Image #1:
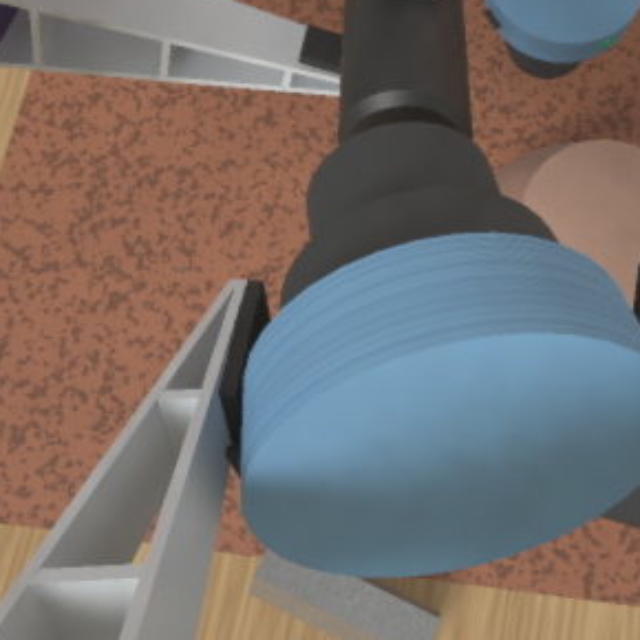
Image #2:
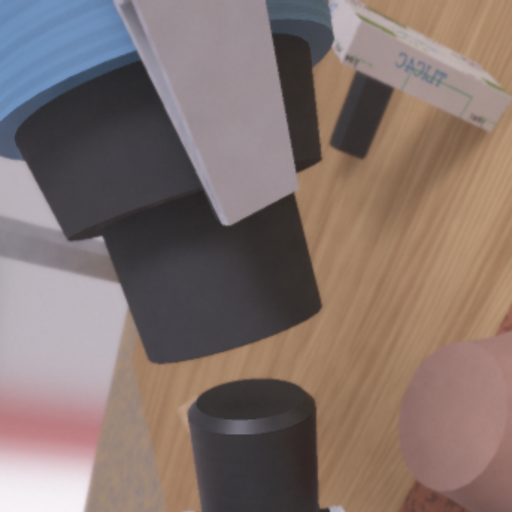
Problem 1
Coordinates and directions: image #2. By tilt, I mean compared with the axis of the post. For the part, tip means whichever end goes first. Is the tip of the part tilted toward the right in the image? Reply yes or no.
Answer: yes
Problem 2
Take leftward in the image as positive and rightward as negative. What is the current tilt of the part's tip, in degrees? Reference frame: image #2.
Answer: -12°
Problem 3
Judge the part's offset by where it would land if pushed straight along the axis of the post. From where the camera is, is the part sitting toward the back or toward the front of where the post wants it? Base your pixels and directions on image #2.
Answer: front
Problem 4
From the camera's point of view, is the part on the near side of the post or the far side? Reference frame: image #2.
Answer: The near side.
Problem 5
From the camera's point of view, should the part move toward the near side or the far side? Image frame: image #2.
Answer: Toward the far side.
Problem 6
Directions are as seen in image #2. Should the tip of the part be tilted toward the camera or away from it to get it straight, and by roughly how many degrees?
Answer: Away from the camera, 6°
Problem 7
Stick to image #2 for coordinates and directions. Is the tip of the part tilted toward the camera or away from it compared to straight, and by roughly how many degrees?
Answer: Toward the camera, 6°
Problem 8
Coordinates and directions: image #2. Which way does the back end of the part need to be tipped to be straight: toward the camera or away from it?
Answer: The back end needs to be tipped toward the camera.
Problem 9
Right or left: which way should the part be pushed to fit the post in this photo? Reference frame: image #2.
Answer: It should be pushed to the right.
